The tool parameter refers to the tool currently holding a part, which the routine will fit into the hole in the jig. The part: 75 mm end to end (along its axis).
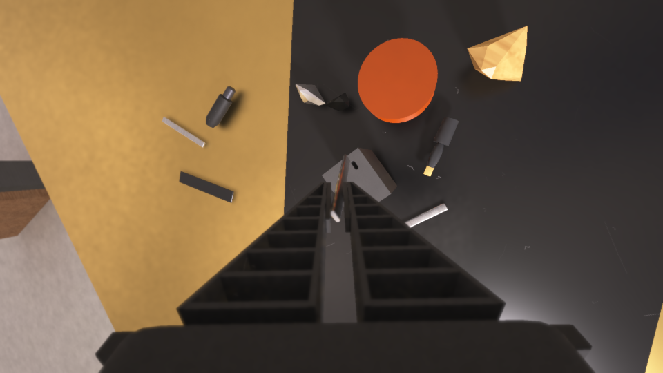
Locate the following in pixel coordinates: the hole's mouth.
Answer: (354, 165)

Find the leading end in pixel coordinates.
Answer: (346, 158)

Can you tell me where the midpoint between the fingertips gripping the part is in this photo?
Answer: (337, 188)

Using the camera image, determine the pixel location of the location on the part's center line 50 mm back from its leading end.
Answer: (340, 191)

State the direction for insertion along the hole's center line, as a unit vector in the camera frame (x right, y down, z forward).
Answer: [0.32, -0.10, 0.94]

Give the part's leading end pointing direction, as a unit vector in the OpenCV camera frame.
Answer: [0.12, -0.47, 0.87]

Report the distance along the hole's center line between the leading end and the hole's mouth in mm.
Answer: Can't tell exactly when looking along the axis: about 9 to 30 mm. A side view would settle it.

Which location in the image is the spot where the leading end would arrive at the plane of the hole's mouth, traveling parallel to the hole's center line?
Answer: (350, 158)

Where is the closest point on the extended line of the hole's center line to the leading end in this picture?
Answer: (350, 165)

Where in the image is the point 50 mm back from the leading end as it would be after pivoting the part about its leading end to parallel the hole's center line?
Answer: (322, 158)

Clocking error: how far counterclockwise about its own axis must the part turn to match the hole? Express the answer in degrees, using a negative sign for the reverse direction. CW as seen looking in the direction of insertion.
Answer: +9.1

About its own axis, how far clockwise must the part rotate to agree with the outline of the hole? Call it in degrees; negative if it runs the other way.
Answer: -9.1

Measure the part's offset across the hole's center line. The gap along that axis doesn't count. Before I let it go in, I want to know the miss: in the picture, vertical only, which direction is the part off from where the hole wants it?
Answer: Up

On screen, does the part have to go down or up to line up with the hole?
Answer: Down

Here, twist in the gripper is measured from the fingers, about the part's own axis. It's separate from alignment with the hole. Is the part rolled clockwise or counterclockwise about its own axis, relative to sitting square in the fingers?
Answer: counterclockwise

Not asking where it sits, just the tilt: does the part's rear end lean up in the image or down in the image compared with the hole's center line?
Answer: down

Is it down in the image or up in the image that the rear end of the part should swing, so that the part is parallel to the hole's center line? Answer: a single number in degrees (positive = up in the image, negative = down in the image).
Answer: +22.1

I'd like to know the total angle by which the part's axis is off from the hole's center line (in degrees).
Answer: 24.5°

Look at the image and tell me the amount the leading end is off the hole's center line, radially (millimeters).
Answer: 6 mm
